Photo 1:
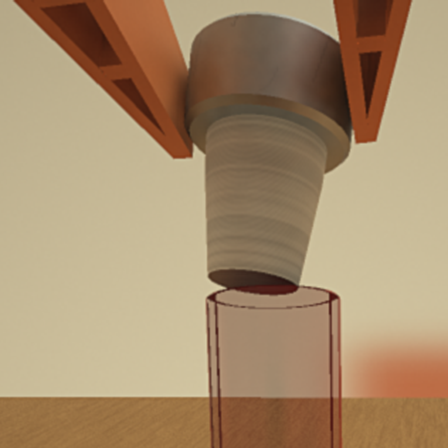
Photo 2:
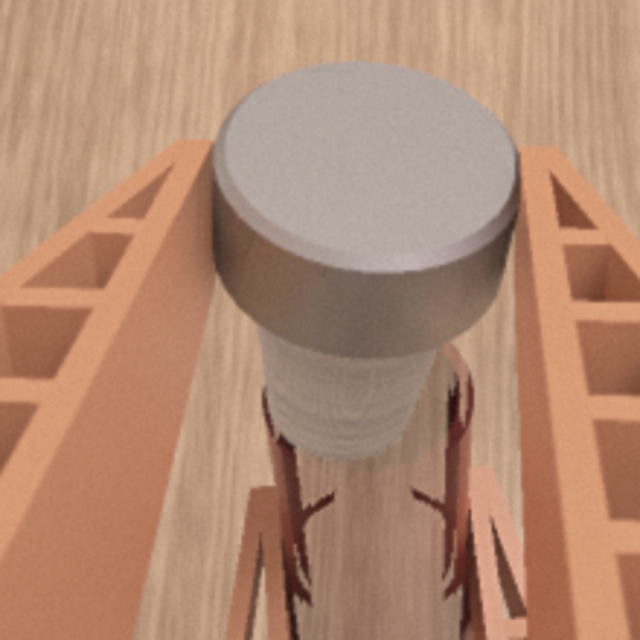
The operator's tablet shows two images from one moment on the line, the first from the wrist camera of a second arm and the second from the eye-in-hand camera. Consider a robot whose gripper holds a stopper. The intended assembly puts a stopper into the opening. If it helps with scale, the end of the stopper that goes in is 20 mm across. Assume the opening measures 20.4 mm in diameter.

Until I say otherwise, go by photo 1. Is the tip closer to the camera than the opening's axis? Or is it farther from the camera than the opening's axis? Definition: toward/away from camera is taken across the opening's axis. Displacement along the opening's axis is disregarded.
Closer

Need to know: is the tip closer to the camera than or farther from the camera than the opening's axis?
Closer

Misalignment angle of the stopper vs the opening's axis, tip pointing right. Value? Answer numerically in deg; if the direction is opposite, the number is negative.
-8

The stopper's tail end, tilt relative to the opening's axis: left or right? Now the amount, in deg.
Right, 8 degrees

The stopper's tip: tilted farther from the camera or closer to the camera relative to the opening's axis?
Closer
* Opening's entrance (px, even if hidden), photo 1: [273, 297]
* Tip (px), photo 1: [253, 282]
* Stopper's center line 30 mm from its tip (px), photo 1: [271, 101]
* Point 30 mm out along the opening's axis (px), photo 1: [269, 114]
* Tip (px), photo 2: [339, 401]
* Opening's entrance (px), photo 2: [368, 392]
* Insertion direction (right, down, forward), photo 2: [0.02, 0.63, 0.78]
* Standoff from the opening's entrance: 2.1 mm
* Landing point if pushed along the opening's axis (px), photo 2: [340, 412]
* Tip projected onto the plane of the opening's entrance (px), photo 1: [253, 295]
